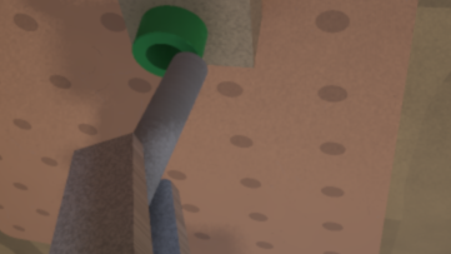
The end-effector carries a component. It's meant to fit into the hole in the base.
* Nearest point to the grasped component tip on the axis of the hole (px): [161, 71]
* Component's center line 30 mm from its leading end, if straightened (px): [167, 154]
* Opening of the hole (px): [165, 57]
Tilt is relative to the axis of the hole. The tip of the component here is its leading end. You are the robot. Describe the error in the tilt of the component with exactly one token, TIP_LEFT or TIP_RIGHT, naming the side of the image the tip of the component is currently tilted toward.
TIP_RIGHT
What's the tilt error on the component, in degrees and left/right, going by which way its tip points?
8.2° right
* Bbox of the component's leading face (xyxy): [171, 51, 207, 82]
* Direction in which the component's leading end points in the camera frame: [0.37, -0.60, 0.71]
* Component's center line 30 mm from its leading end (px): [155, 136]
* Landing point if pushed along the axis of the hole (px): [193, 52]
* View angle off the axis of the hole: 52.1 degrees
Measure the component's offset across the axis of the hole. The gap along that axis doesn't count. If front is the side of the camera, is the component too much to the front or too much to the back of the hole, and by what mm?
Too much to the front, 5.8 mm.
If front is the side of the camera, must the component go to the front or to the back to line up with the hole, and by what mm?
To the back, 5.8 mm.
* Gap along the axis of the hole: 5.8 mm
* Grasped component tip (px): [189, 67]
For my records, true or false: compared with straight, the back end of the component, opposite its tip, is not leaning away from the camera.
True
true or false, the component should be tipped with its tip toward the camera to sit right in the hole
true
